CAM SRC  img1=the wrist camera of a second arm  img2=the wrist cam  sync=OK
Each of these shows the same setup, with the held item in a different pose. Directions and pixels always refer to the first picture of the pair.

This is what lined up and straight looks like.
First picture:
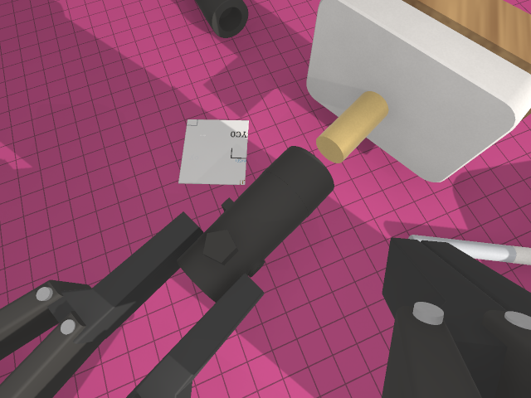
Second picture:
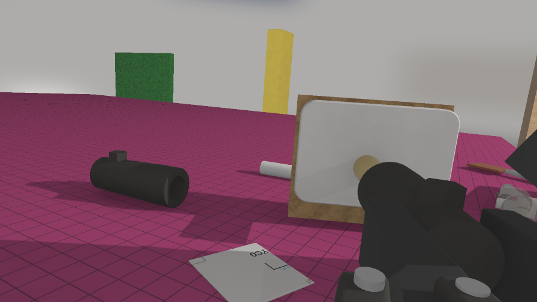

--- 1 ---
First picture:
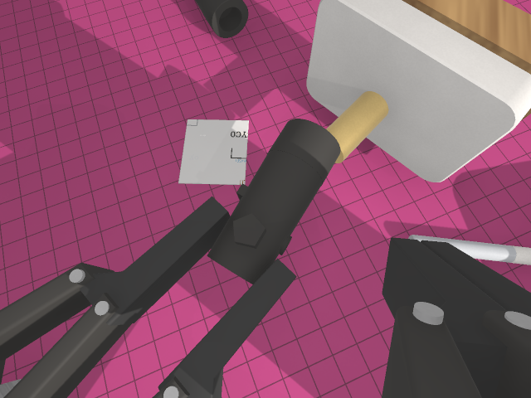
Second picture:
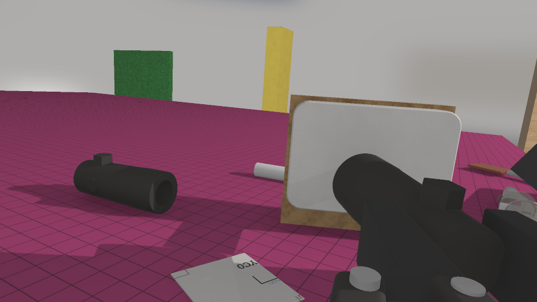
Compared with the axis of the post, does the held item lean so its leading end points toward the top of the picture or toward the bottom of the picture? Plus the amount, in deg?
13° up

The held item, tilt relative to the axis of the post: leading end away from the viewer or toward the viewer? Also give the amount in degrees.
0°
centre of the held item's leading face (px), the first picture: (312, 139)
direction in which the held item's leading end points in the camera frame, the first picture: [0.51, -0.83, 0.23]

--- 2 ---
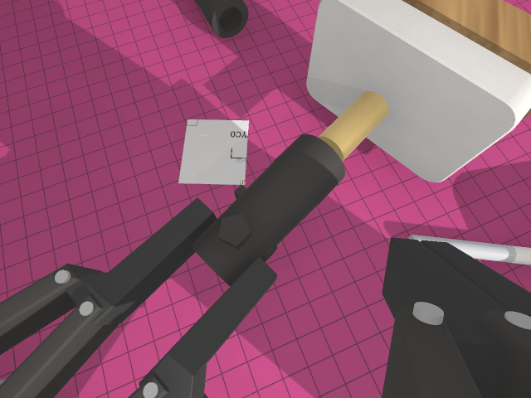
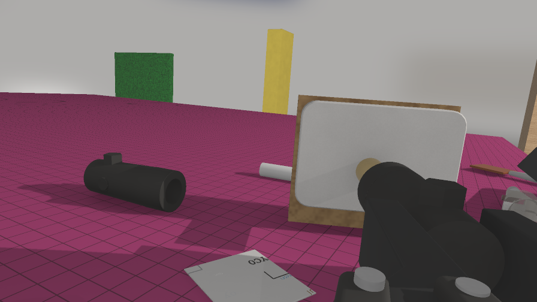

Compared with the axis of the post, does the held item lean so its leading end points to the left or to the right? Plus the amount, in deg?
0°

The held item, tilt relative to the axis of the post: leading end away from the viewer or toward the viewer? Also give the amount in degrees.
0°

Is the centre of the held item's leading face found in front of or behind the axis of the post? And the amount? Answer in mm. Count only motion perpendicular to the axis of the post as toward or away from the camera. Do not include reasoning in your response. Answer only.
0.1 mm in front
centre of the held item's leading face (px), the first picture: (320, 158)
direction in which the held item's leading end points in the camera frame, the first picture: [0.69, -0.68, 0.24]

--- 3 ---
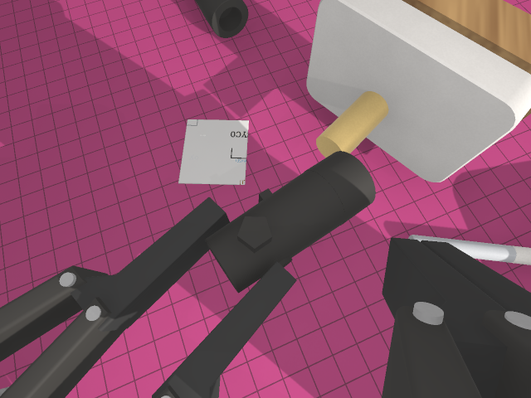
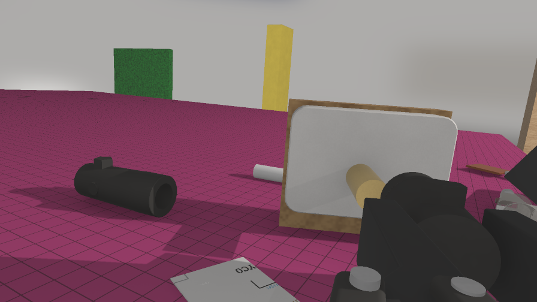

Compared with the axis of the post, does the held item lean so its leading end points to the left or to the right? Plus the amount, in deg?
12° right

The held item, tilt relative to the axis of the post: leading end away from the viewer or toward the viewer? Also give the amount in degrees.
3° away

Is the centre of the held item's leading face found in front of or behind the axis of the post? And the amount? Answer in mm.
2.8 mm in front
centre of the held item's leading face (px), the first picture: (351, 178)
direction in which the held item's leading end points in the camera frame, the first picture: [0.81, -0.52, 0.27]

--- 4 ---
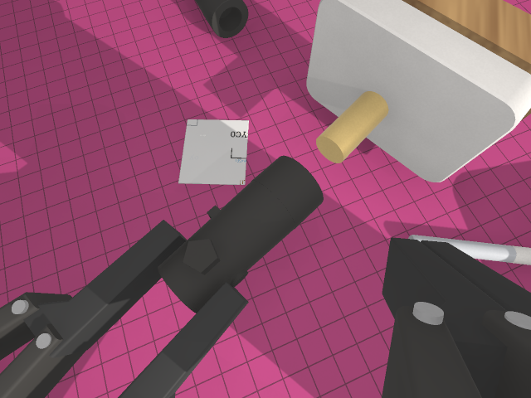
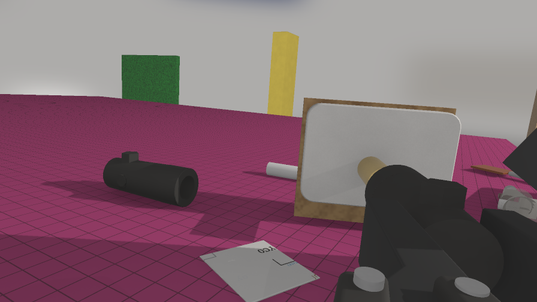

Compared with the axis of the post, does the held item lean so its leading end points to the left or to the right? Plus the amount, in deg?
3° right

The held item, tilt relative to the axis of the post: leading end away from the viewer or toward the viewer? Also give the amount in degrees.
0°

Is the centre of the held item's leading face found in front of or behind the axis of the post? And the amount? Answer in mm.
0.5 mm in front
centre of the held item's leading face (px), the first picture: (300, 180)
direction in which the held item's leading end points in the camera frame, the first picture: [0.73, -0.64, 0.24]

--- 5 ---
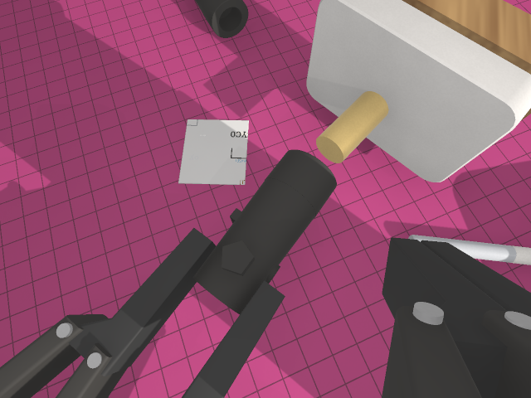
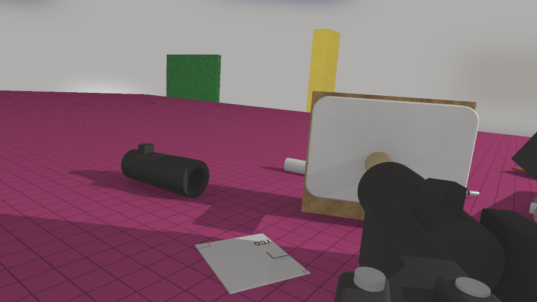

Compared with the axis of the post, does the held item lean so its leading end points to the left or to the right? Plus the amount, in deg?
7° left

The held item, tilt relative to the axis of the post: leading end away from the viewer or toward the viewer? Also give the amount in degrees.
2° away

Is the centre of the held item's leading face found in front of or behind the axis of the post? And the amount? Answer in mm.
2.4 mm behind
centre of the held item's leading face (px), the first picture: (310, 170)
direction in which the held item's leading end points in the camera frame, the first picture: [0.59, -0.76, 0.28]
